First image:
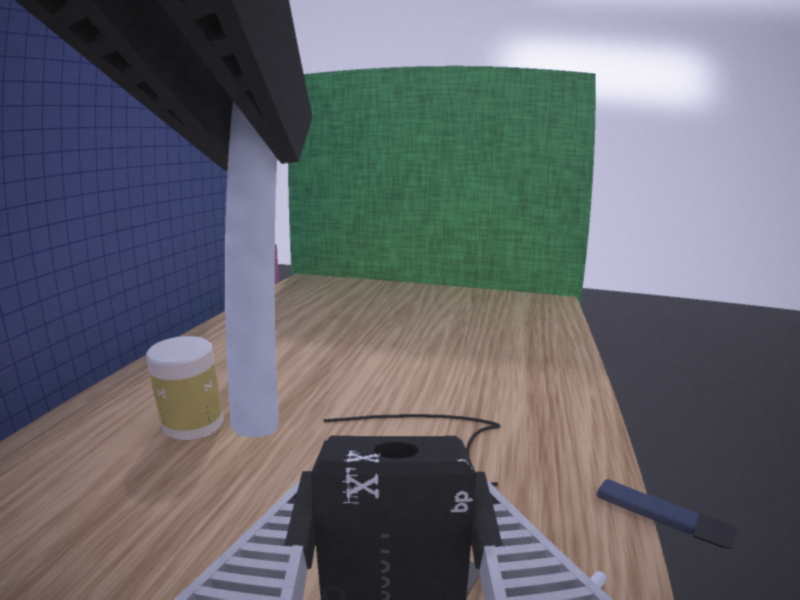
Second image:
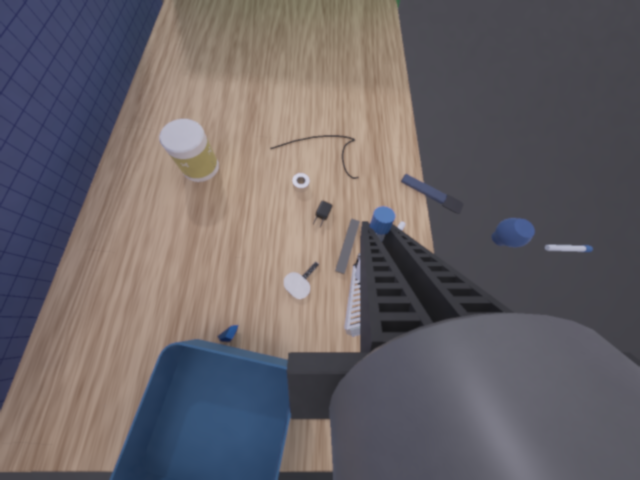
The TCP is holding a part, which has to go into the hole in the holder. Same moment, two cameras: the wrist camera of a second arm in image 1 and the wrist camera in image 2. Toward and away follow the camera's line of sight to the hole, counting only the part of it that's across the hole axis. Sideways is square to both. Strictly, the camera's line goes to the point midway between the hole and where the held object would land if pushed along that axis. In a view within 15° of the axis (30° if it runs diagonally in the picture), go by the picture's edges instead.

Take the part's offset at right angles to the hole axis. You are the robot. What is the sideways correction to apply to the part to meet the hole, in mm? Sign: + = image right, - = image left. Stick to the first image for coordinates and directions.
+29.5 mm
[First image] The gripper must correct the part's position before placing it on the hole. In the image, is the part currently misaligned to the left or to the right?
To the left
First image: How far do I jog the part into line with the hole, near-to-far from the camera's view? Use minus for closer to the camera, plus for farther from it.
+10.4 mm
